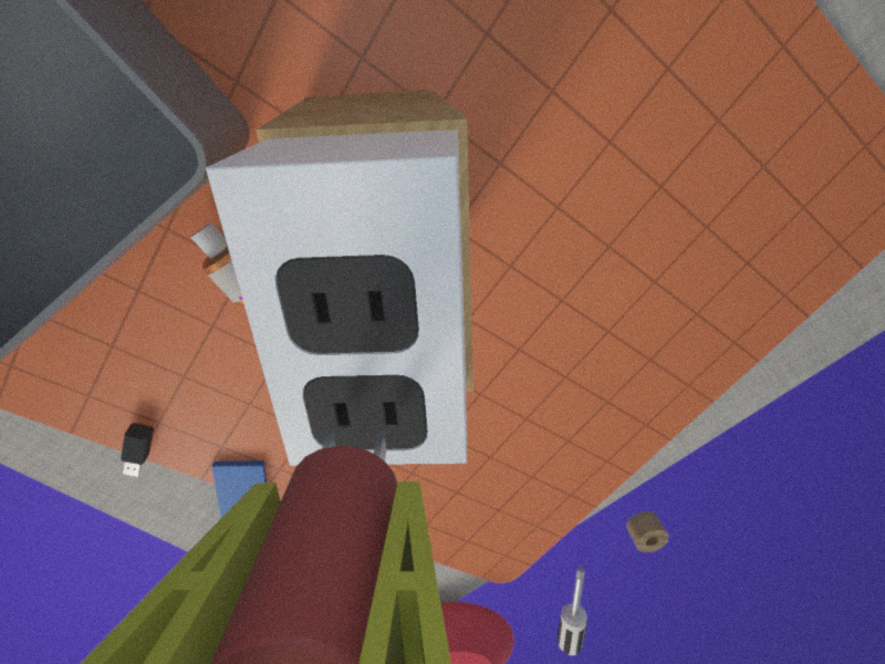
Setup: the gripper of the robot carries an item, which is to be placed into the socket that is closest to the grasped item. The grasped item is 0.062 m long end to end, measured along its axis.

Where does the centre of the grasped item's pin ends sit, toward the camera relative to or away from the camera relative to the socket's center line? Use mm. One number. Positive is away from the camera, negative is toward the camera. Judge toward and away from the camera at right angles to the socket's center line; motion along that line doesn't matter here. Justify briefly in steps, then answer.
Tip at (357, 441), socket at (366, 415)
Gap along the axis ≈ 6.1 mm
Pushed straight in, it lands at (361, 425)
Its miss has a component of 10.8 px away from the camera
Scale that way ≈ 2.92 px/mm
Offset = 10.8 / 2.92 = 3.7 mm
=> 3.7

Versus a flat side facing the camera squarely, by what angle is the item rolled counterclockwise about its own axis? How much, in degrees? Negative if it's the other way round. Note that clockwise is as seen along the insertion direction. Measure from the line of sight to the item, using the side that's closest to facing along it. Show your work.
Across its tip, its midline runs from (329, 442) to (385, 439)
Square to the camera, that would run from (329, 434) to (385, 447)
So it's rolled about 19° counterclockwise
=> 19

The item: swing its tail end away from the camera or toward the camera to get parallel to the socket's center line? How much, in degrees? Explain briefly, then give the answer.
If it were straight, the item would be seen about 44° from end-on
It's seen about 34° from end-on
Its tail end leans 44 - 34 = 10° toward the camera, so its tip points away from the camera
=> Away, 10°
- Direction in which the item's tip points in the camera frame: [-0.01, -0.36, 0.93]
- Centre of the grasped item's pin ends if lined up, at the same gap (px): (362, 431)
